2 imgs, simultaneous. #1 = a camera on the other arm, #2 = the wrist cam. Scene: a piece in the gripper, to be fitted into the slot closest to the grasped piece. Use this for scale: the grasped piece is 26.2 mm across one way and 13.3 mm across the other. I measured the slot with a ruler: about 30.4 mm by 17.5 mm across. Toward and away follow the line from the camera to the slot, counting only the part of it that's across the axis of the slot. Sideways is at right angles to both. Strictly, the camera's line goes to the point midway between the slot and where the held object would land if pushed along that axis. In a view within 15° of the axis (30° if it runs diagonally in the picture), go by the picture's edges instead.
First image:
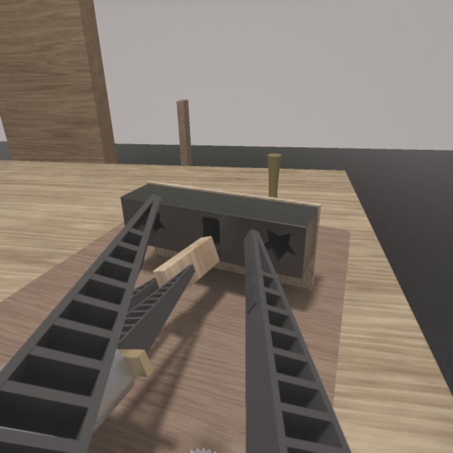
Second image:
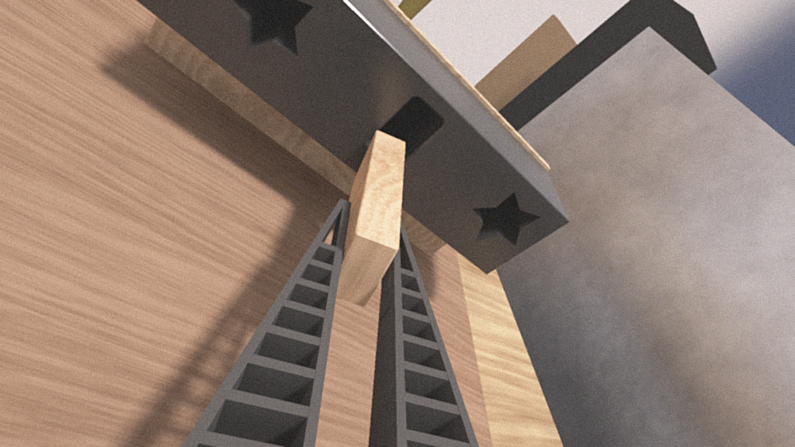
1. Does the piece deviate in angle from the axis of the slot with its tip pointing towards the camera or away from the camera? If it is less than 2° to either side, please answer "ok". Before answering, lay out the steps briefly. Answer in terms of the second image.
If it were straight, the piece would be seen about 31° from end-on
It's seen about 27° from end-on
Its back end leans 31 - 27 = 4° towards the camera, so its tip points away from the camera
Answer: Away
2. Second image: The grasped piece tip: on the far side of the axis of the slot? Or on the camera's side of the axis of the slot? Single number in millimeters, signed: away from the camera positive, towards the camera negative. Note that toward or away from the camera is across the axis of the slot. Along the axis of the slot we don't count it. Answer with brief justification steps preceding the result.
The second image: tip at [379, 161], slot at [405, 134]
The first image: tip at [210, 249], slot at [210, 233]
Let g be the gap along the axis, d the offset away from the second image's camera, and s the offset to the right in the second image
s ≈ -10.1 mm
In the second image it looks 11.6 mm out along the axis: 0.45 g + 0.89 d + 0.05 s = 11.6
In the first image it looks 10.6 mm out along the axis: 0.61 g + 0.09 d - 0.79 s = 10.6
Solving: g = 2.5 mm, d = 12.3 mm
Answer: 12.3
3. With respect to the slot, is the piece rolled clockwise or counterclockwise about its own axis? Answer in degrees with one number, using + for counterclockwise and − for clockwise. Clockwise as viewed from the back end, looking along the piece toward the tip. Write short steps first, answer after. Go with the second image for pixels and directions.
Across its tip, its midline runs from [366, 156] to [392, 167]
Matched to the slot, that would run from [368, 152] to [389, 170]
So it's rolled about 20° counterclockwise
Answer: 20
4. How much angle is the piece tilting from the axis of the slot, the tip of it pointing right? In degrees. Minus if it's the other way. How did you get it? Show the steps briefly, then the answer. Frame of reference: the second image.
Tip at [379, 161]
50 mm back along its center line: [367, 229]
If it were straight, that would be at [370, 237]
The difference has a component of 3.4 px left
At about 3.0 px/mm, that's 3.4 / 3.0 = 1.1 mm
Its back end leans asin(1.1 / 50) = 1° that way, so its tip points right
Answer: 1
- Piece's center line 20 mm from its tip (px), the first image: [199, 258]
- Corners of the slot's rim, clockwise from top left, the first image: [201, 217], [218, 219], [219, 249], [203, 245]
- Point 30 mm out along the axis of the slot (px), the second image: [404, 173]
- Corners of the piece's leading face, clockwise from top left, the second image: [377, 131], [404, 142], [380, 189], [355, 179]
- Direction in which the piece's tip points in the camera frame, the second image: [0.04, -0.57, 0.82]
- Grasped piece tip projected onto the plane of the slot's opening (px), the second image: [379, 158]
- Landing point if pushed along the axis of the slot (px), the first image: [211, 248]
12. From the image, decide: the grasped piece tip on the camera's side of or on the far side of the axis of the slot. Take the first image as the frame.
Far side
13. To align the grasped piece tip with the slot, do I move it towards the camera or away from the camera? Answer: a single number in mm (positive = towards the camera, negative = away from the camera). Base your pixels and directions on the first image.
11.7
